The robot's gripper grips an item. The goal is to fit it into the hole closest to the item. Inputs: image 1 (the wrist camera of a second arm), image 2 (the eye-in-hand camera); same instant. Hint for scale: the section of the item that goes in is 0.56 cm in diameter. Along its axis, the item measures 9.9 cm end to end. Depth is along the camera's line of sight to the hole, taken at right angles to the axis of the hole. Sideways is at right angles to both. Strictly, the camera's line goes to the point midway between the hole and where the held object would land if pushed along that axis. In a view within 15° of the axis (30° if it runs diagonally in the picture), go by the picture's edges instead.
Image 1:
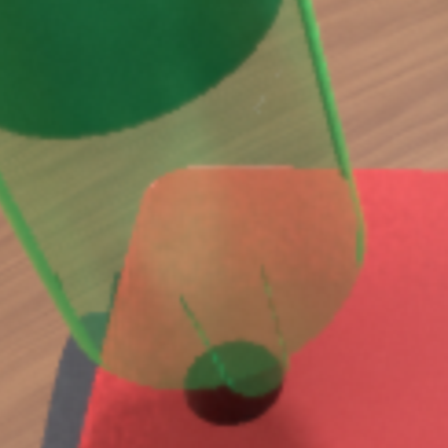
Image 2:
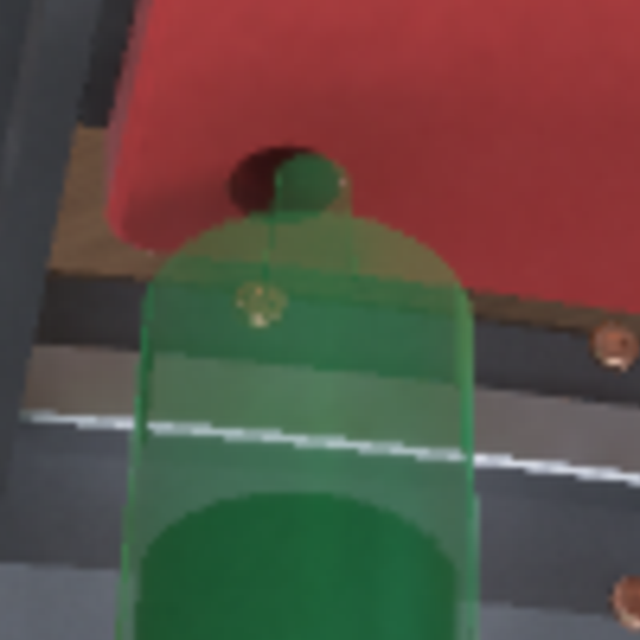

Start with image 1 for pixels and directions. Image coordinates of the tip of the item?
[256, 368]

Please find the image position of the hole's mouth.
[233, 382]

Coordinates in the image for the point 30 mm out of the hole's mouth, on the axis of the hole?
[141, 54]

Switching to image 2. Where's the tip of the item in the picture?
[312, 181]

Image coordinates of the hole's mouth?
[284, 185]

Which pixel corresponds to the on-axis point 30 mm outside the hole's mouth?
[310, 556]

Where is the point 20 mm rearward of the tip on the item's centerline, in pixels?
[304, 418]

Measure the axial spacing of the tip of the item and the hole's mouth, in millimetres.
0.3

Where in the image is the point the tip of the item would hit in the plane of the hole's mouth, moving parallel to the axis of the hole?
[312, 177]

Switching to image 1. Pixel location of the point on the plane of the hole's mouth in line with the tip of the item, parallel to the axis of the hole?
[257, 371]

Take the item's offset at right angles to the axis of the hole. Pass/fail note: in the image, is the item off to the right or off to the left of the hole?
Off to the right

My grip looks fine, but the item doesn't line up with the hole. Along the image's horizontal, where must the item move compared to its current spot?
To the left of it.

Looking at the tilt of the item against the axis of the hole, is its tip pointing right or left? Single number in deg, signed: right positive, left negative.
5

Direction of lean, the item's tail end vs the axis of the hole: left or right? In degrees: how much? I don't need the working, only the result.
5° left

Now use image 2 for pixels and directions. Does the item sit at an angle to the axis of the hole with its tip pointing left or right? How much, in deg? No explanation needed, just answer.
5° right

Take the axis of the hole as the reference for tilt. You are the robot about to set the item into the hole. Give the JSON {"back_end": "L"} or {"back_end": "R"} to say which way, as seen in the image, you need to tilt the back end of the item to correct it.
{"back_end": "R"}
